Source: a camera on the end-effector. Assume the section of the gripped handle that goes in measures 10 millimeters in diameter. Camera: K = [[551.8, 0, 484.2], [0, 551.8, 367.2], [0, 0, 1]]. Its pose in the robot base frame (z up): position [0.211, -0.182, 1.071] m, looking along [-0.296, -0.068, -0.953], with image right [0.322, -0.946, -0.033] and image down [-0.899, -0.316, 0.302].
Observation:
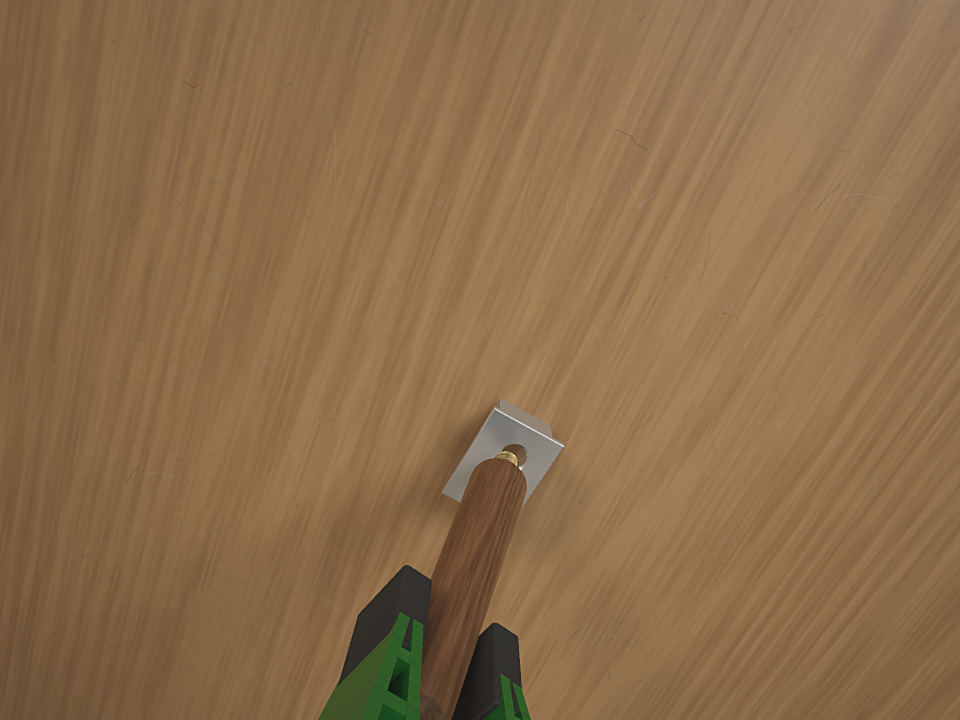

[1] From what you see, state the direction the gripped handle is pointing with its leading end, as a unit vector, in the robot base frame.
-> [-0.05, -0.16, -0.99]
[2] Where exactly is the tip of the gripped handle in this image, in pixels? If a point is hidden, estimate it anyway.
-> (506, 463)
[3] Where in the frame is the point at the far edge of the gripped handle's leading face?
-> (506, 474)
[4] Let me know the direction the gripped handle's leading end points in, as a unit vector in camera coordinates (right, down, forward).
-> [0.17, -0.20, 0.96]
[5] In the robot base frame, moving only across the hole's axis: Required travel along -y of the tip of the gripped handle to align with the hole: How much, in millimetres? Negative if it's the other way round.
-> 4
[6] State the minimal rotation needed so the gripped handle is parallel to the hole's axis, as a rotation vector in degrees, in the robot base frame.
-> [9, -3, 0]
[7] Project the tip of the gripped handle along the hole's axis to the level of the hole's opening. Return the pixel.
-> (505, 448)
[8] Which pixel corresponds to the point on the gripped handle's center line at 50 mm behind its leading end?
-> (483, 525)
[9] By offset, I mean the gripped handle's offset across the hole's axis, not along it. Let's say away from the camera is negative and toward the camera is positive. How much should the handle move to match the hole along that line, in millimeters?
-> -4 mm
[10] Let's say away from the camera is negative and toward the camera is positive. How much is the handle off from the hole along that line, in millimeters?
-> +4 mm
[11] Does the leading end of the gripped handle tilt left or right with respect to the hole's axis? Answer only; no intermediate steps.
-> Right
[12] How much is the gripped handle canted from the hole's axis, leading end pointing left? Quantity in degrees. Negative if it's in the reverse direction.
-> -7.7
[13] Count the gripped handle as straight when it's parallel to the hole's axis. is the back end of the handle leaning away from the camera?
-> no
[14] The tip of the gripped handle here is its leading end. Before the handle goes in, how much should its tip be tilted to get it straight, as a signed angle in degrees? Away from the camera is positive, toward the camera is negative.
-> -6.0°
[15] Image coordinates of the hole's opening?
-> (513, 457)
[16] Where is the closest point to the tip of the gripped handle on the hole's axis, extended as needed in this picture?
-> (514, 472)
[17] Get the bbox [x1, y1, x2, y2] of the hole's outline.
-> [500, 445, 526, 469]
